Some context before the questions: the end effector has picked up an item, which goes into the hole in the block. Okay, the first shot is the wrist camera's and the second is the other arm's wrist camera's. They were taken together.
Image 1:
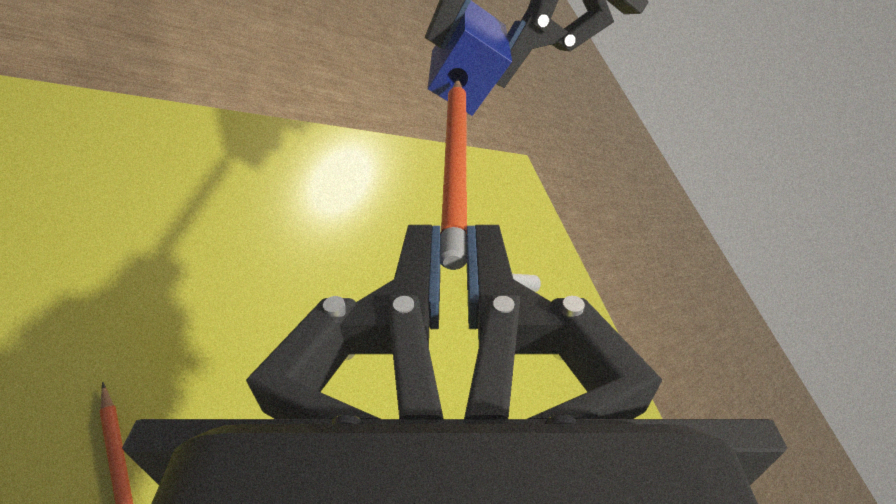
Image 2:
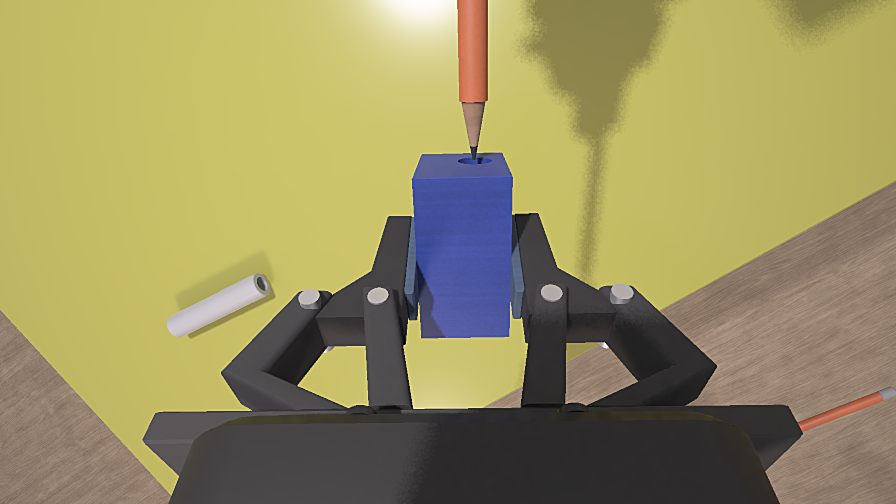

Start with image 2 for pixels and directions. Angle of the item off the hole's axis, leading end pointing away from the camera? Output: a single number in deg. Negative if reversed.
0
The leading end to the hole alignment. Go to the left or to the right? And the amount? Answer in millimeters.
0.2 mm right
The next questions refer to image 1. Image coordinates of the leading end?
(457, 79)
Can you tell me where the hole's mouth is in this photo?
(457, 78)
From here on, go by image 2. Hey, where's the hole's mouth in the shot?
(474, 160)
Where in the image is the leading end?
(474, 159)
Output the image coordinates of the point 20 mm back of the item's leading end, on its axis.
(473, 78)
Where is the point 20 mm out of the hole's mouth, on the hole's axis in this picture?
(474, 79)
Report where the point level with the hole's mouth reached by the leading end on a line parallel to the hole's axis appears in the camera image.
(474, 160)
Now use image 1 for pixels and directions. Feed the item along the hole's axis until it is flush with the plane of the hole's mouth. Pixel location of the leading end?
(457, 79)
